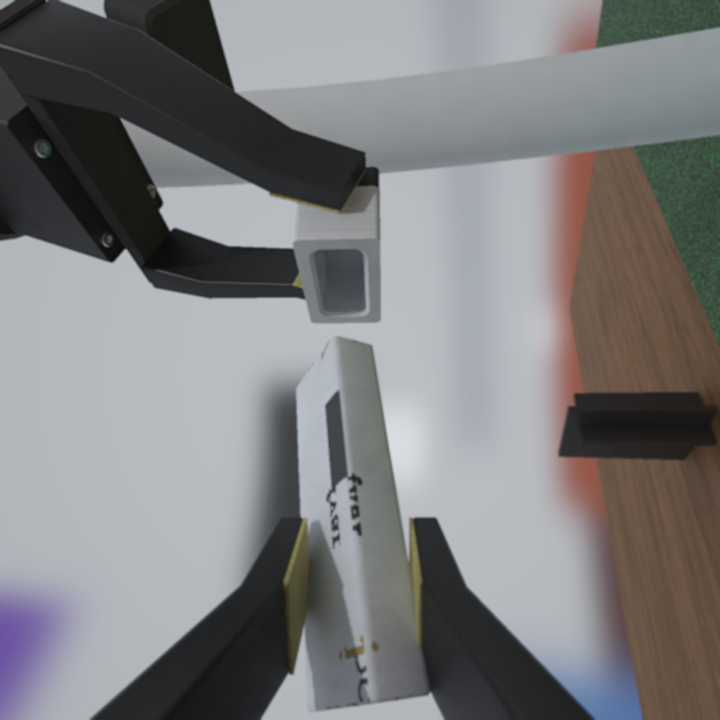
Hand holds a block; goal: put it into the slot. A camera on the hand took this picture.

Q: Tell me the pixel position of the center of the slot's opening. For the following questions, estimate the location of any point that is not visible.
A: [341, 286]
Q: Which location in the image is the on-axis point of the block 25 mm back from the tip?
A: [341, 458]
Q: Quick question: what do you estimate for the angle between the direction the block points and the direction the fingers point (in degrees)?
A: 43
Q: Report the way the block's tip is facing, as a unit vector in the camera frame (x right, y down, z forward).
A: [-0.12, -0.80, 0.59]
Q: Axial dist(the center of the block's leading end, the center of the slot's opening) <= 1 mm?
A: no
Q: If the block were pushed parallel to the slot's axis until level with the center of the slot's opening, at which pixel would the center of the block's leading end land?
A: [335, 300]
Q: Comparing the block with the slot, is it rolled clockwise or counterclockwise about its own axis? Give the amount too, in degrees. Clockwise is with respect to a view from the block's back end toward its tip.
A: 31° clockwise
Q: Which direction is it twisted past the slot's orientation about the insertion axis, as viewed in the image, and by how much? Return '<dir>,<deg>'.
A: clockwise,31
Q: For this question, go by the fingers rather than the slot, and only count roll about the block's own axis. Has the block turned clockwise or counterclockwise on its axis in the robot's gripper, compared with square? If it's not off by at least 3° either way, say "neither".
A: clockwise
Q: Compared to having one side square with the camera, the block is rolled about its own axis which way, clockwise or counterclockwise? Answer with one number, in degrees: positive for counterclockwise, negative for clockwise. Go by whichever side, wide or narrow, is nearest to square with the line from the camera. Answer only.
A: -28
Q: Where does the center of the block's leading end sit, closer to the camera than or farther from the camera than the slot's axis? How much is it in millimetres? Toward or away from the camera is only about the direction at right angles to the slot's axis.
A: 6.0 mm farther
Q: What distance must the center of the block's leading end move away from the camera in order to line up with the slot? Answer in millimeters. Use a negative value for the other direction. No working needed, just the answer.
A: -6.0
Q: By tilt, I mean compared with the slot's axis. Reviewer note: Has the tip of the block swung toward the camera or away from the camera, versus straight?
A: The tip has swung 8° away from the camera.
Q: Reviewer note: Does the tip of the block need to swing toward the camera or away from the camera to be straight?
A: The tip needs to swing 8° toward the camera.
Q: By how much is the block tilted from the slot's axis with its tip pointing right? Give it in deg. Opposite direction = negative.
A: -6
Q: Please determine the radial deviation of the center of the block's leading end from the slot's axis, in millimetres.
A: 6.2
